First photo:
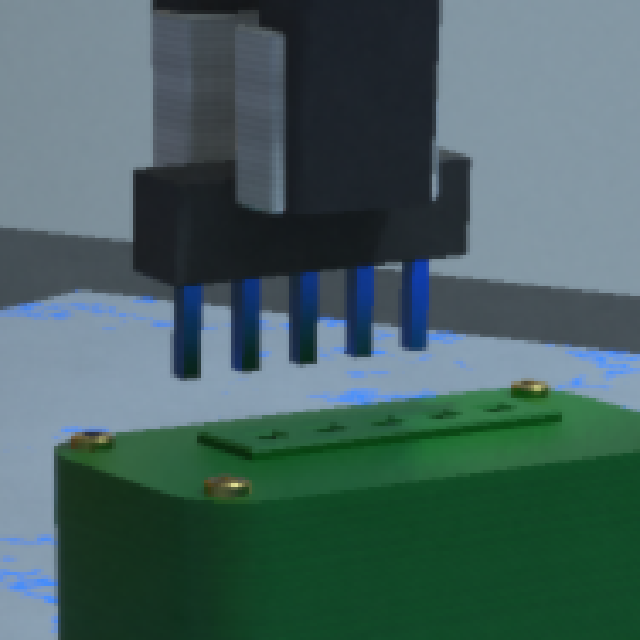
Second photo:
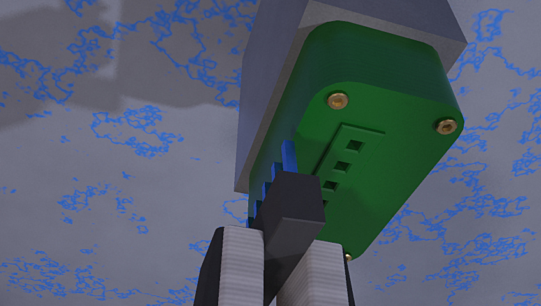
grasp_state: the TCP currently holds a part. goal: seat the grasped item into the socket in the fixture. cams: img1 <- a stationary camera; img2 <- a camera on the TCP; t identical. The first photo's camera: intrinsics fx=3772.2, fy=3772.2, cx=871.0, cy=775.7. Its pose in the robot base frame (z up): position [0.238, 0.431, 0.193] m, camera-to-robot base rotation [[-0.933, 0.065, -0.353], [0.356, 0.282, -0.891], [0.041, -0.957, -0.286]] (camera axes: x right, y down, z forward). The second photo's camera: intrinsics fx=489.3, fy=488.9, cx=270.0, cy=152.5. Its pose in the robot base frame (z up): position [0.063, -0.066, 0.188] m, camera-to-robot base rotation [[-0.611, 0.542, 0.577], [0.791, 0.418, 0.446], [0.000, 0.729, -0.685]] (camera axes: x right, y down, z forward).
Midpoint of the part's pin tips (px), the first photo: (302, 362)
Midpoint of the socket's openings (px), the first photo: (384, 420)
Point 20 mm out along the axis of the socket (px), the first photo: (384, 249)
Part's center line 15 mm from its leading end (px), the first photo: (304, 238)
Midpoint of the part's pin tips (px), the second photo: (267, 185)
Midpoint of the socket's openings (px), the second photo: (330, 186)
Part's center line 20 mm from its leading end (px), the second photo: (272, 255)
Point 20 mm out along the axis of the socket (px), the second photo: (337, 251)
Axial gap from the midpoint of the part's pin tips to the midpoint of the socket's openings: 4.0 mm
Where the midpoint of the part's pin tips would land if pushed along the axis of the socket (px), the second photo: (267, 173)
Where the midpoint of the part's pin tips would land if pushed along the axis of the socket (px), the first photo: (302, 395)
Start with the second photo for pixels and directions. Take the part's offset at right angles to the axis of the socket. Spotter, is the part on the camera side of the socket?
Yes
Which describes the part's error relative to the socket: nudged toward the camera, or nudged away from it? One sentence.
It's nudged toward the camera.
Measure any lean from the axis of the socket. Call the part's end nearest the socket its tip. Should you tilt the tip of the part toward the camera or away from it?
away
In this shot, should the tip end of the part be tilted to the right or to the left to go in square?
It should be tilted to the right.
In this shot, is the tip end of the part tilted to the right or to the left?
It's tilted to the left.
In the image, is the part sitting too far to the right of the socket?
No
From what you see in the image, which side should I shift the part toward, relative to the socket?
The right
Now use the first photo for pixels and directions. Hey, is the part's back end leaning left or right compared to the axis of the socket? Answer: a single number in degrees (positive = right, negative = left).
1
